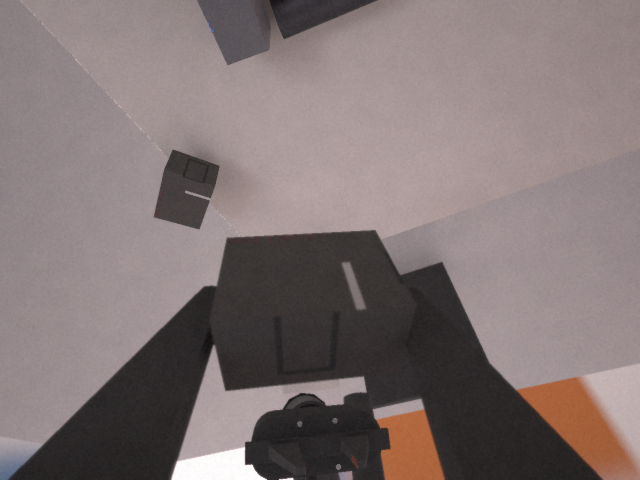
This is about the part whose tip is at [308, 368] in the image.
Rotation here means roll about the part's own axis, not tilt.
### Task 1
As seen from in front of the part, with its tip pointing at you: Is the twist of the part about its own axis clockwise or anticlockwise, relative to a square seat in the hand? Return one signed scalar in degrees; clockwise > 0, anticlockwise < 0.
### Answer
+7
